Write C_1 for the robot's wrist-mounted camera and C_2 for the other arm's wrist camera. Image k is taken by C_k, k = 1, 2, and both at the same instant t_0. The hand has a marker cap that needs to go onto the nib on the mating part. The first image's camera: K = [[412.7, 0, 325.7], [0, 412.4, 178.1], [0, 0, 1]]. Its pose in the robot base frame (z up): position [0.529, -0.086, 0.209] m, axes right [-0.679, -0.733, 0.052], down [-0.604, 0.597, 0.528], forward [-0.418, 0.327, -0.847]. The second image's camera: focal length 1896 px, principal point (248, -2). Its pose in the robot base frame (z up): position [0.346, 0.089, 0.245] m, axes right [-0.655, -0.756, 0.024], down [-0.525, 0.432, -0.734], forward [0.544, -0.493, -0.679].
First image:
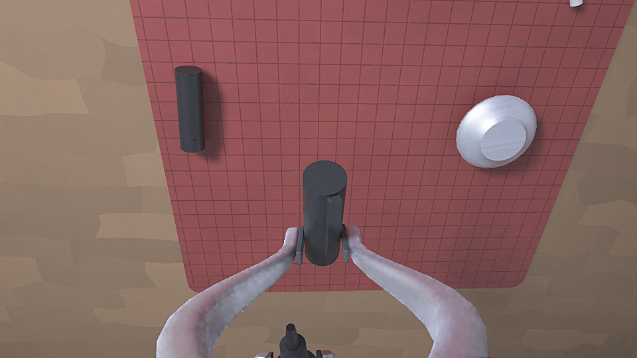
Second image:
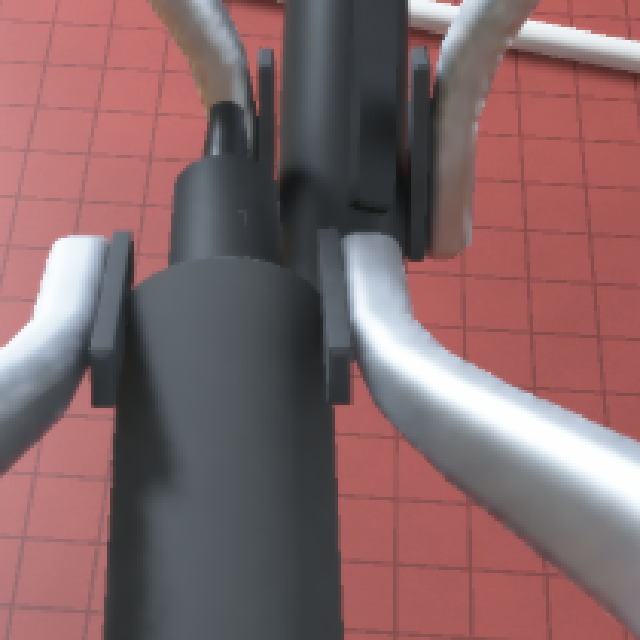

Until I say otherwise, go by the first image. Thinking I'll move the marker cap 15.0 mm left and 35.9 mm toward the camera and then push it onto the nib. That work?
No. Swing the marker cap's rear end 19° away from the camera, pivoting on its leading end. Then make that move, and guide it straight on.
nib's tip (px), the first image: (290, 327)
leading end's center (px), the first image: (322, 250)
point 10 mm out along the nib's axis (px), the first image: (288, 308)
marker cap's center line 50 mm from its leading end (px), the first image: (324, 178)
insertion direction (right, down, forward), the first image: [0.04, 0.84, 0.54]
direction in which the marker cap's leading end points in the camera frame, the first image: [-0.03, 0.63, 0.78]
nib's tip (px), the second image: (226, 112)
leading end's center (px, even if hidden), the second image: (338, 319)
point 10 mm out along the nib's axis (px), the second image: (227, 40)
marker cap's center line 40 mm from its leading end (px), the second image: (347, 5)
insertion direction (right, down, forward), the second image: [0.00, 0.69, -0.72]
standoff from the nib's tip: 2.5 mm
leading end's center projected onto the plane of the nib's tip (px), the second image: (339, 337)
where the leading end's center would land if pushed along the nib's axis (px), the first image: (322, 254)
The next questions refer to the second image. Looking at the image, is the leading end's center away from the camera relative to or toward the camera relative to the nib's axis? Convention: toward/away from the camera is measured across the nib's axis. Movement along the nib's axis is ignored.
away
